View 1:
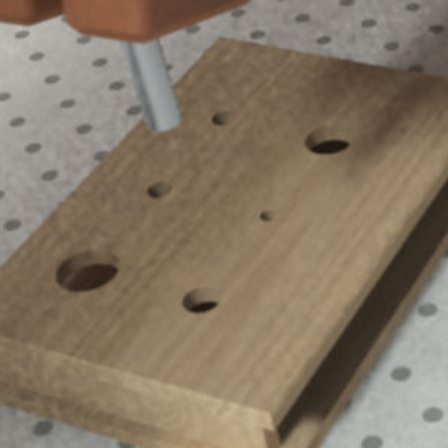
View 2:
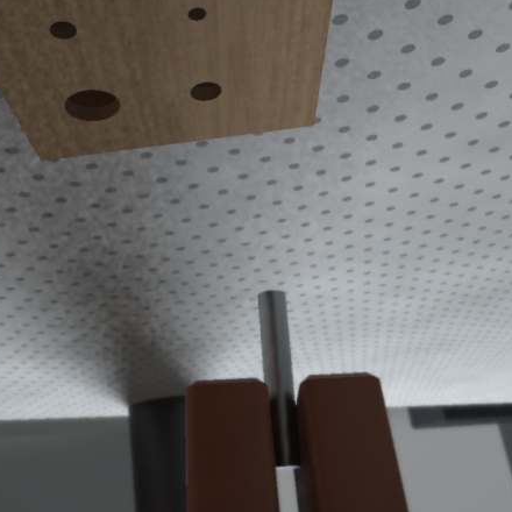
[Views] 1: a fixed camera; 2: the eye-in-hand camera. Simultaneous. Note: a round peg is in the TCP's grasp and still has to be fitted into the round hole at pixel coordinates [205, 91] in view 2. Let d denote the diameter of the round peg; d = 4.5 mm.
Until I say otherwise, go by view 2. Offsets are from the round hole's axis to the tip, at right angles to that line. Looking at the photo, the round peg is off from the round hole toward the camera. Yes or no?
No
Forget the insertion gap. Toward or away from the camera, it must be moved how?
Toward the camera
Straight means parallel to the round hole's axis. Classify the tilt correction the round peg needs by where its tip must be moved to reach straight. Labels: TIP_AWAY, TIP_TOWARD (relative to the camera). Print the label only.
TIP_TOWARD
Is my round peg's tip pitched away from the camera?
Yes.
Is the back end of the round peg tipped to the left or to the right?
left
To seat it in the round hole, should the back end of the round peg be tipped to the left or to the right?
right
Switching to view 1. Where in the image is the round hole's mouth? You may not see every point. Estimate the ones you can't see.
(201, 299)
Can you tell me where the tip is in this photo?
(164, 121)
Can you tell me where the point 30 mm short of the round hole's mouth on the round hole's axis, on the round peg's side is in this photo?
(158, 132)
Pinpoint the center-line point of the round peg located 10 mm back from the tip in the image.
(143, 51)
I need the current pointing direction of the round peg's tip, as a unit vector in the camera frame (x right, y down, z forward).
[0.15, 0.79, 0.59]
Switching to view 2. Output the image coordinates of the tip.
(271, 295)
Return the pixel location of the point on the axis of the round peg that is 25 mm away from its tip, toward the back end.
(284, 455)
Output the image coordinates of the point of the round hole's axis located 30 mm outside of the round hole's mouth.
(228, 248)
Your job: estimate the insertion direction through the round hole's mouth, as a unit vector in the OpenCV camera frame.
[-0.14, -0.91, 0.39]
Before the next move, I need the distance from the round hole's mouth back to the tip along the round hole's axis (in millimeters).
36.9 mm
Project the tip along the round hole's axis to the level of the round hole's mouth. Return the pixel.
(240, 104)
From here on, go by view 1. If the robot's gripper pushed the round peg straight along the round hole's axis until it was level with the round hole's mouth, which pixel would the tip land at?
(218, 334)
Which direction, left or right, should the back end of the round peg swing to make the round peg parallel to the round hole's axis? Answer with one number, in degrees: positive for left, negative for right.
-2
